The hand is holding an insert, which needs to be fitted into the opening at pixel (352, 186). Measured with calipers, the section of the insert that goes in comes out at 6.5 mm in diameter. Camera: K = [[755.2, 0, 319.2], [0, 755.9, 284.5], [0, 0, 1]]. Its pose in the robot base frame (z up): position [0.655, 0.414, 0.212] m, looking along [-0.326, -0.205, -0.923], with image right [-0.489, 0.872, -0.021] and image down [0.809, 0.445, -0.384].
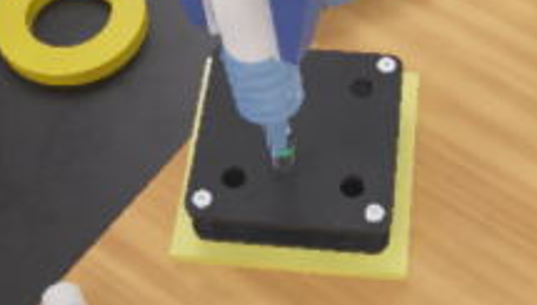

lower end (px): (285, 163)
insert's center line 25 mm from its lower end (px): (272, 110)
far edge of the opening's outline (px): (351, 175)
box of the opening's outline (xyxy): [339, 175, 365, 197]
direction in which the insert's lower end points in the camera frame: [0.09, 0.43, 0.90]
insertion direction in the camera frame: [0.02, 0.38, 0.92]
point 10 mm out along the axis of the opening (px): (353, 168)
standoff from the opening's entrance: 0 mm
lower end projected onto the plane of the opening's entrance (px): (285, 164)
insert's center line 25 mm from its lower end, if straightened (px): (279, 113)
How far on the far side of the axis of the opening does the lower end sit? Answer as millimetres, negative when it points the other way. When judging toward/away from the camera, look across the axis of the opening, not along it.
8
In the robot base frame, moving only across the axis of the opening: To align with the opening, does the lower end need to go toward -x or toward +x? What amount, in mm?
3 mm -x
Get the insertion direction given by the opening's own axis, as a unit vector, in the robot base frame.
[0.00, 0.00, -1.00]
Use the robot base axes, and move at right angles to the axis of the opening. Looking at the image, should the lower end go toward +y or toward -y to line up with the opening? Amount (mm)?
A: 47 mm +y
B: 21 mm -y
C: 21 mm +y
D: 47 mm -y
C
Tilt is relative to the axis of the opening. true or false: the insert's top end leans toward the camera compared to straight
false
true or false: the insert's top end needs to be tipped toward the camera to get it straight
true
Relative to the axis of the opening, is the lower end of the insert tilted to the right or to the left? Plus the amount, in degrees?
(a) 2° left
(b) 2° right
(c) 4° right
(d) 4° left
c
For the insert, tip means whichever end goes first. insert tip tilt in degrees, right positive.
4
